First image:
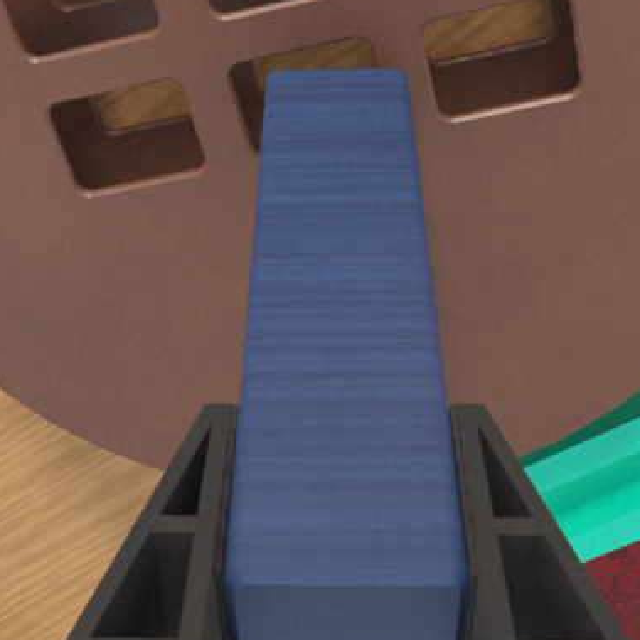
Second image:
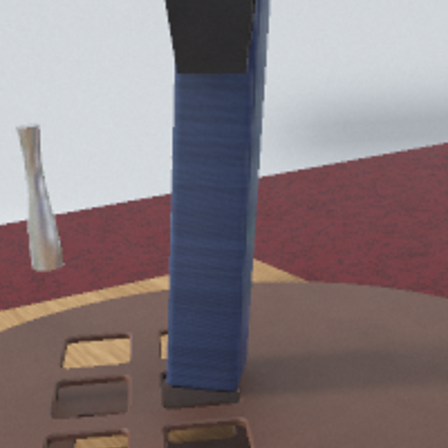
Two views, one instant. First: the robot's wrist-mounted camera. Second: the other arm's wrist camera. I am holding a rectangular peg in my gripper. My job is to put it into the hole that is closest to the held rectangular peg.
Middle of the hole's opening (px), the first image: (309,100)
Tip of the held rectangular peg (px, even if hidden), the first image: (337,110)
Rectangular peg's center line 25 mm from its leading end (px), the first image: (338,183)
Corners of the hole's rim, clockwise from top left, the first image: (226,67), (368,36), (390,133), (254,161)
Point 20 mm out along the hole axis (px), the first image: (308,146)
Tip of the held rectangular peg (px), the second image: (207,373)
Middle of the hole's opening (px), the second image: (199,385)
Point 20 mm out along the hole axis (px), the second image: (194,321)
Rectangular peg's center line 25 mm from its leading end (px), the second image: (211,293)
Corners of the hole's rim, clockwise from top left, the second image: (162,371), (232,364), (241,402), (164,409)
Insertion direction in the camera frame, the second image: [0.08, 0.89, 0.44]
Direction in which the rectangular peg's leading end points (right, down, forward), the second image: [-0.03, 0.89, 0.46]
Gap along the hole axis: 1.7 mm
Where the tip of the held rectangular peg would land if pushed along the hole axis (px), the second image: (208,378)
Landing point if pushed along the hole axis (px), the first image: (337,107)

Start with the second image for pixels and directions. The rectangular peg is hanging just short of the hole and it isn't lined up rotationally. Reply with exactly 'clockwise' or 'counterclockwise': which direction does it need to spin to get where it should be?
counterclockwise

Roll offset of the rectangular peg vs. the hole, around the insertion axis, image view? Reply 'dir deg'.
cw 12.2

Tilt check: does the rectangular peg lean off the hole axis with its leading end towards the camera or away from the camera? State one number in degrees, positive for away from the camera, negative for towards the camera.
1.0

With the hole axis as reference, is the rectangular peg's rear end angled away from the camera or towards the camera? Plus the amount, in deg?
1.0 degrees towards

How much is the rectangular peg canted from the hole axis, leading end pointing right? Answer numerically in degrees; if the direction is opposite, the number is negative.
-6.4

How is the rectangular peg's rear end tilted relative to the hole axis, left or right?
Right

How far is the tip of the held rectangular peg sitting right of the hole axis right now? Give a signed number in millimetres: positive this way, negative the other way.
2.5

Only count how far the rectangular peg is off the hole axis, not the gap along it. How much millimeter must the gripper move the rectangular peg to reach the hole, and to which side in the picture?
2.5 mm to the left

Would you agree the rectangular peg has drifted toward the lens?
No

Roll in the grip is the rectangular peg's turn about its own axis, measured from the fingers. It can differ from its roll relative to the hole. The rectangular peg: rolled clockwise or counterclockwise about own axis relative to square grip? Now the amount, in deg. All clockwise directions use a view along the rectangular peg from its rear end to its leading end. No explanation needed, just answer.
0.0 degrees
